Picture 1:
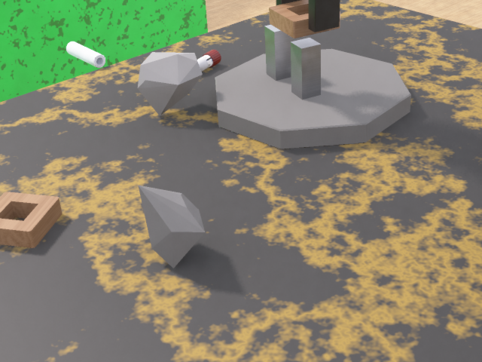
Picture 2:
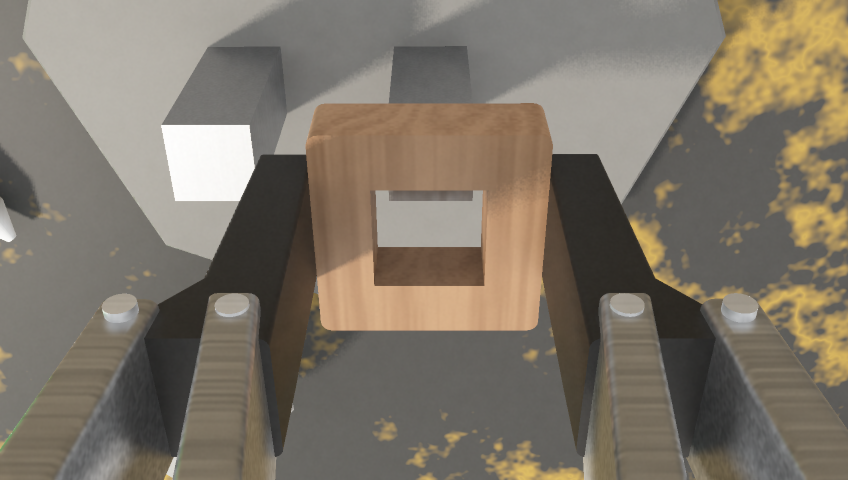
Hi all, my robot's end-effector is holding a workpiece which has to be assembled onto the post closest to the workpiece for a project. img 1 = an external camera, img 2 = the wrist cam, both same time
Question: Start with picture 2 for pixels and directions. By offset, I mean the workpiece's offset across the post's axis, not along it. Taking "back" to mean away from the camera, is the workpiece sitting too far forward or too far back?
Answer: too far back
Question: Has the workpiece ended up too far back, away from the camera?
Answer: Yes
